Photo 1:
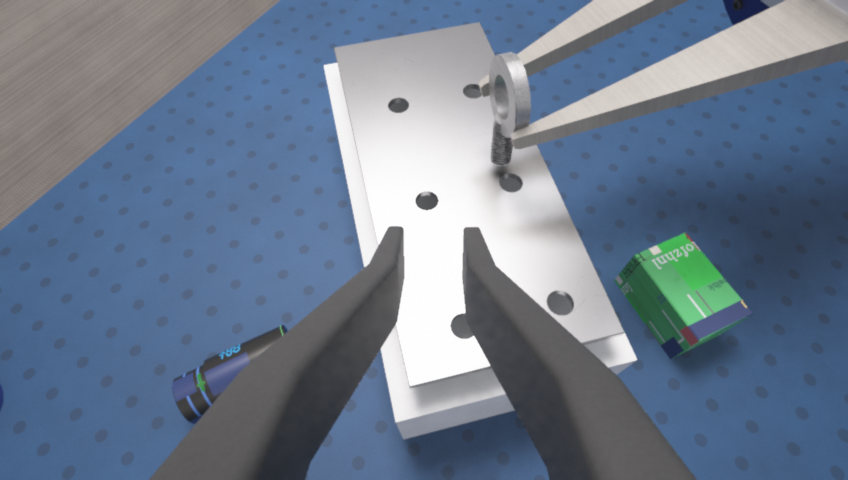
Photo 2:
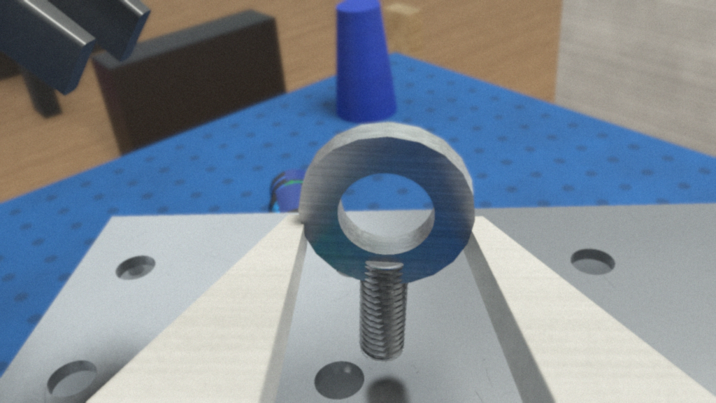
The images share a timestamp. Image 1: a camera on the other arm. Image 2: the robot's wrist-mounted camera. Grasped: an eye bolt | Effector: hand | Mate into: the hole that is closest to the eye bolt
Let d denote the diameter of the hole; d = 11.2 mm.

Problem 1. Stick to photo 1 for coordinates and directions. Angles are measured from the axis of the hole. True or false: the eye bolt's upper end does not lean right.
true

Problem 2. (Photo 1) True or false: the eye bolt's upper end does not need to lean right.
false

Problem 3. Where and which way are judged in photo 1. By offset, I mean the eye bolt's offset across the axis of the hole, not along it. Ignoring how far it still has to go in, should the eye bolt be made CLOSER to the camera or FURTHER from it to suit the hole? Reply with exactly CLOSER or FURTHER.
CLOSER

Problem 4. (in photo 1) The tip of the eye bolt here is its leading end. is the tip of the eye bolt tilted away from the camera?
no

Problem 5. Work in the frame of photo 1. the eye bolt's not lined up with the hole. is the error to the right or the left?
to the left
